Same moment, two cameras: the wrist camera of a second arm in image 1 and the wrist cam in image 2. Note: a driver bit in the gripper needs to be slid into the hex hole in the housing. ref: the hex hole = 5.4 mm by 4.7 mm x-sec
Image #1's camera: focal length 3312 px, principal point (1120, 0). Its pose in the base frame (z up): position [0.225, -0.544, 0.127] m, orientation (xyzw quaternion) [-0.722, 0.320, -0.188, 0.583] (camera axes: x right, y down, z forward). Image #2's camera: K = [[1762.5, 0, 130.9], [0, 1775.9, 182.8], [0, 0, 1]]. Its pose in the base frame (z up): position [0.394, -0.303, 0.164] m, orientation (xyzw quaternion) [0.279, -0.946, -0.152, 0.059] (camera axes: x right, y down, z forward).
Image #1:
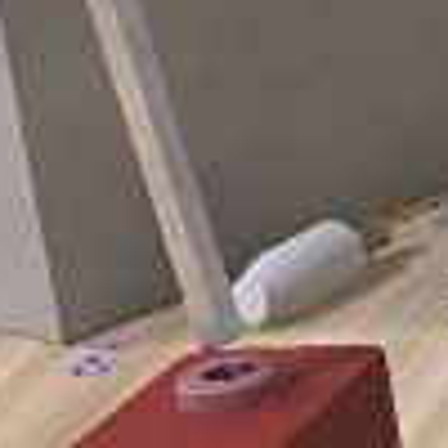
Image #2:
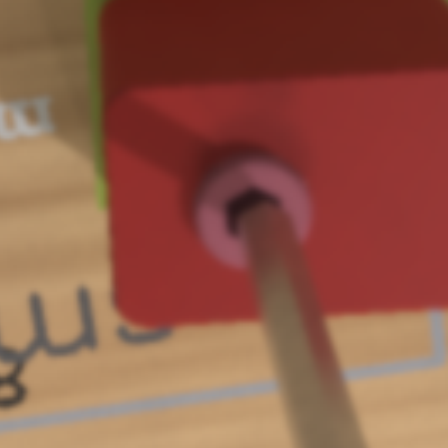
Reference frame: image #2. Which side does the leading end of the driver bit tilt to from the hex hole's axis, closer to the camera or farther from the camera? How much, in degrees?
7° closer
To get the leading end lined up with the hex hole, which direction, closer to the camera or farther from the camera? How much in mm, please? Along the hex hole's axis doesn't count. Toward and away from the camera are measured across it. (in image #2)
0 mm
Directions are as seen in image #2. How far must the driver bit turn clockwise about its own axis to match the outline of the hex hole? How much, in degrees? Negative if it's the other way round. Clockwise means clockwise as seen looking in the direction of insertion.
-2
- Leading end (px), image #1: (222, 340)
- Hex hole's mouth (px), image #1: (228, 371)
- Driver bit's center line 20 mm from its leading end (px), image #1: (157, 139)
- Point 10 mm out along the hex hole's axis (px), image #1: (210, 269)
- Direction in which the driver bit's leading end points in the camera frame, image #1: [0.23, 0.94, 0.25]
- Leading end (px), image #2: (264, 226)
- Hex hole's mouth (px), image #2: (254, 215)
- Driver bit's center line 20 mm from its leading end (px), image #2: (302, 354)
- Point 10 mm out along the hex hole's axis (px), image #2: (266, 259)
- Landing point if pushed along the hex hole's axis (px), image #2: (260, 212)
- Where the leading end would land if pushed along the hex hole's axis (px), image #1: (228, 373)
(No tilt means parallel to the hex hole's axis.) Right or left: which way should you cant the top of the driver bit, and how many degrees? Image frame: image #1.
Right, 7 degrees
